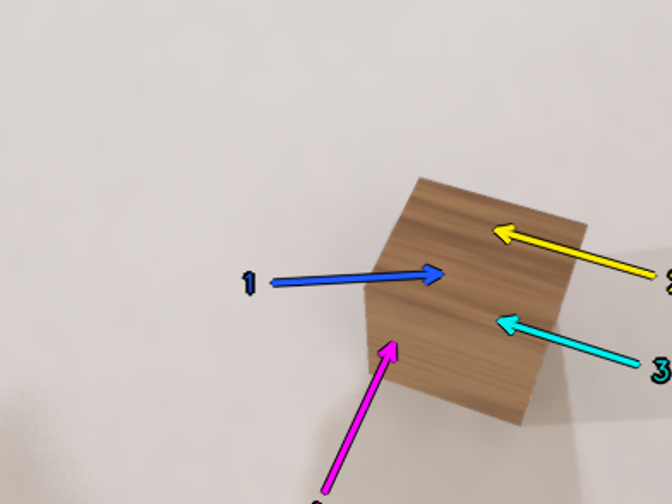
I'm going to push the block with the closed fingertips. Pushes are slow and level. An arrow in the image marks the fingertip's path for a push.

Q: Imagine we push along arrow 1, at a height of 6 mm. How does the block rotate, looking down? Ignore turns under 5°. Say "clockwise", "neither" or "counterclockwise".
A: clockwise
